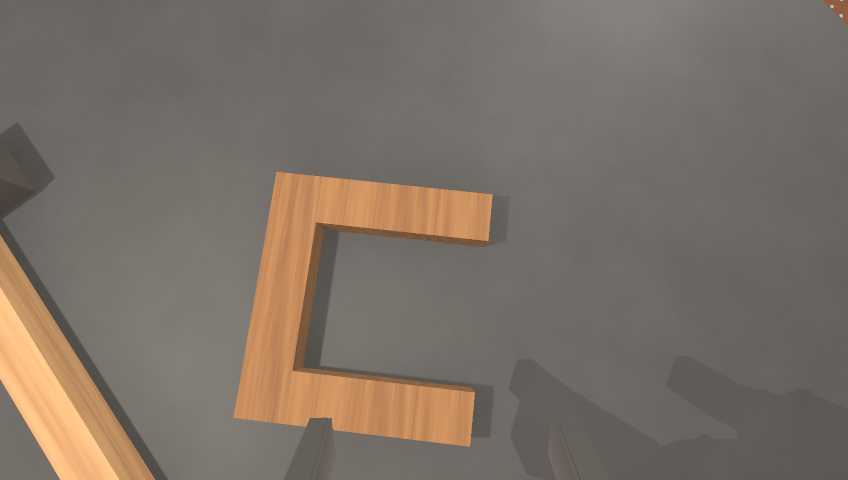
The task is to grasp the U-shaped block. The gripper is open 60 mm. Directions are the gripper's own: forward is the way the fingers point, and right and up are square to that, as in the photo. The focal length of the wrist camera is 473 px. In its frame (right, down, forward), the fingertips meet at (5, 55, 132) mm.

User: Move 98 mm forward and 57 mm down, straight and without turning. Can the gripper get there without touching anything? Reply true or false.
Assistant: false

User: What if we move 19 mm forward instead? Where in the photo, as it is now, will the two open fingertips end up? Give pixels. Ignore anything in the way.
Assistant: (344, 393) and (534, 389)

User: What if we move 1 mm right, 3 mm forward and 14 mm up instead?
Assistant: (335, 388) and (554, 384)
